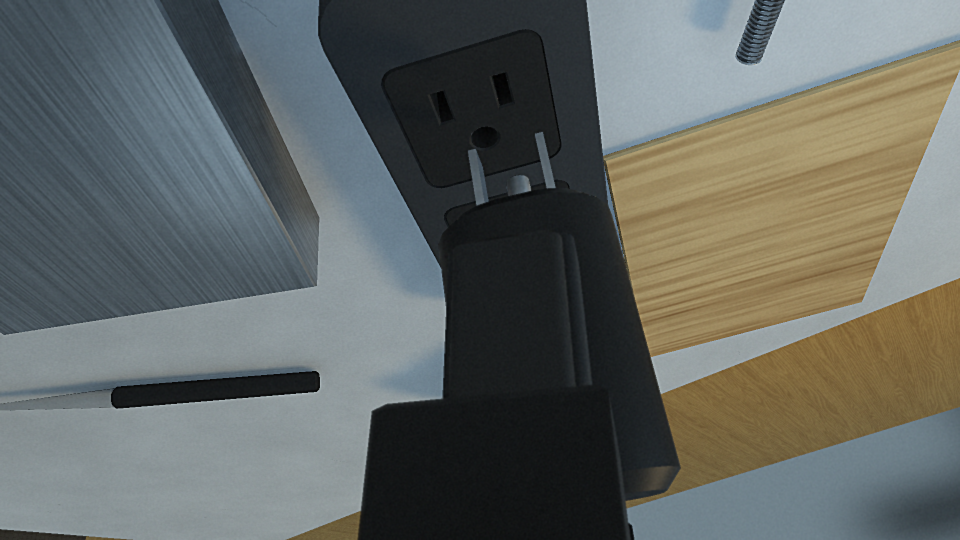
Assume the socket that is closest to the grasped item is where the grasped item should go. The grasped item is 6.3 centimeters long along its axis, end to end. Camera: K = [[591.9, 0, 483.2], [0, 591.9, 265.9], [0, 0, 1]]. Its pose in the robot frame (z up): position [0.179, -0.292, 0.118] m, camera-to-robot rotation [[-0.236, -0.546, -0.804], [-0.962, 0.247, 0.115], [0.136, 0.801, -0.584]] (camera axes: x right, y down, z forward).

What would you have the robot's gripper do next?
Tilt the grasped item's back end 10° toward the camera, pivoting on its tip. Move the grasped item 4.7 mm left and 1.6 mm toward the camera. Then push it straight in.
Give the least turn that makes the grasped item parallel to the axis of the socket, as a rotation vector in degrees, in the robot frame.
[2, 10, 0]
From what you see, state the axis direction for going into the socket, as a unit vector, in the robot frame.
[0.00, 0.00, -1.00]
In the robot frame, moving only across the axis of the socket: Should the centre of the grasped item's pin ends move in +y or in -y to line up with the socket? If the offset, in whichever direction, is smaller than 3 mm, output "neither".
+y
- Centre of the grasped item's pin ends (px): (512, 164)
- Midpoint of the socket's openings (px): (478, 118)
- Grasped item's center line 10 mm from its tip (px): (520, 207)
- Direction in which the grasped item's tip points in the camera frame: [-0.14, -0.89, 0.43]
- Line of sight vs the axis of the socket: 40°
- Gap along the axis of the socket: 13.5 mm
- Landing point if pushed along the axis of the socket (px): (501, 119)
